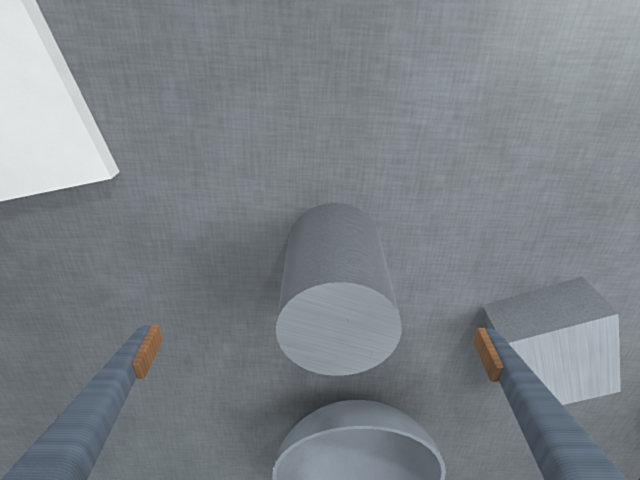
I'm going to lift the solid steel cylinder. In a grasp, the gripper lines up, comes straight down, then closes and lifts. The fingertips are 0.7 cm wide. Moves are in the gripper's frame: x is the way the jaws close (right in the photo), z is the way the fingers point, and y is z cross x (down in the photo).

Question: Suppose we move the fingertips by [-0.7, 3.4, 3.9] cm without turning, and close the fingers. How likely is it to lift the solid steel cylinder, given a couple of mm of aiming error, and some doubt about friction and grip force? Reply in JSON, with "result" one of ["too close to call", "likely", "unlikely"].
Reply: {"result": "too close to call"}

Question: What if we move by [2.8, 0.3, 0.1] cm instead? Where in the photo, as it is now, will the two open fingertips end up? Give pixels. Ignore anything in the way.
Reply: [248, 336] and [554, 339]

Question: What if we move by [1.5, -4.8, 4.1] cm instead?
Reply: [215, 150] and [504, 153]
